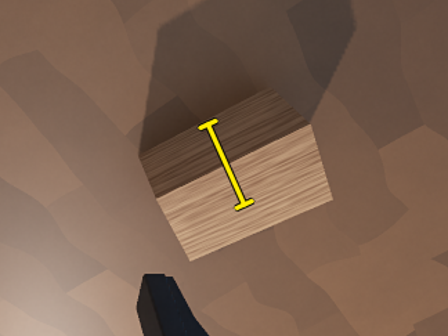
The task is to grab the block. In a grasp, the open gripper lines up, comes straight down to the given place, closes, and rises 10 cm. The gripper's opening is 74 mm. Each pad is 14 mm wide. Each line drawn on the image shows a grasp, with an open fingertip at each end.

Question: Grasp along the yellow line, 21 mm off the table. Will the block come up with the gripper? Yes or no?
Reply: Yes
